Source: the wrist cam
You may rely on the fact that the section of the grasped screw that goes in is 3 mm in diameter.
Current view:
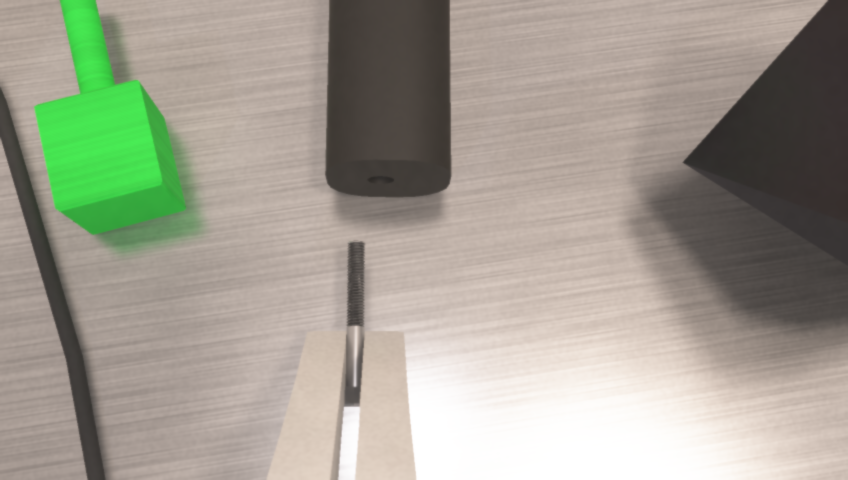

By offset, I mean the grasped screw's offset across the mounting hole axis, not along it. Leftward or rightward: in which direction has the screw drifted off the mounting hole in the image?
Leftward
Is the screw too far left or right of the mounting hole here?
left
